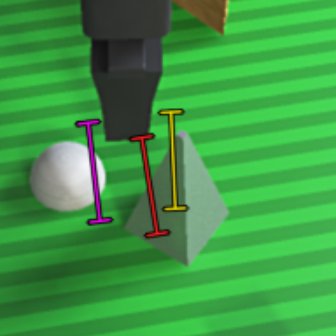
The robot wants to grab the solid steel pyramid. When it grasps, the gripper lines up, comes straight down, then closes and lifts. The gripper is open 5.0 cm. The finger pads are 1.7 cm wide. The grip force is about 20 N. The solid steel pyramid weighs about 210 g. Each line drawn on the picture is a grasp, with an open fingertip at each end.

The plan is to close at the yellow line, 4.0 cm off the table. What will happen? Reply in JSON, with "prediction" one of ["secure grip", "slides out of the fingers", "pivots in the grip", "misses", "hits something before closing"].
{"prediction": "secure grip"}
